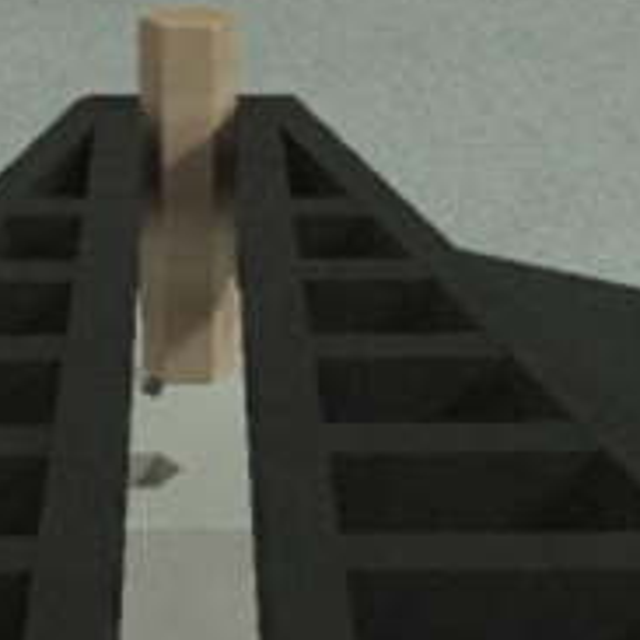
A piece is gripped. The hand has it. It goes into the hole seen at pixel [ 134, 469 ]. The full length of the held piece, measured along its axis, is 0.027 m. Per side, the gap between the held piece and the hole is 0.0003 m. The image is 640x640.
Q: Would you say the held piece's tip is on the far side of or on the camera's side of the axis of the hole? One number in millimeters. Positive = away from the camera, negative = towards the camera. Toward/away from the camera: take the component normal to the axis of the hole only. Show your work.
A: Tip at (188, 369), hole at (134, 469)
Gap along the axis ≈ 11.8 mm
Pushed straight in, it lands at (189, 518)
Its miss has a component of 49.2 px towards the camera
Scale that way ≈ 5.37 px/mm
Offset = 49.2 / 5.37 = 9.2 mm
So: -9.2
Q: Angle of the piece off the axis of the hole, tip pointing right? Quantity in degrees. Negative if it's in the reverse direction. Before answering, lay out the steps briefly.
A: Tip at (188, 369)
20 mm back along its center line: (187, 109)
If it were straight, that would be at (188, 109)
The difference has a component of 0.3 px left
At about 13.74 px/mm, that's 0.3 / 13.74 = 0.0 mm
Its top leans asin(0.0 / 20) = 0° that way
So: 0
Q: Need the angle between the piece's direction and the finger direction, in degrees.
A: 93 degrees
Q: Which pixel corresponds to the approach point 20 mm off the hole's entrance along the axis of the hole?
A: (132, 228)
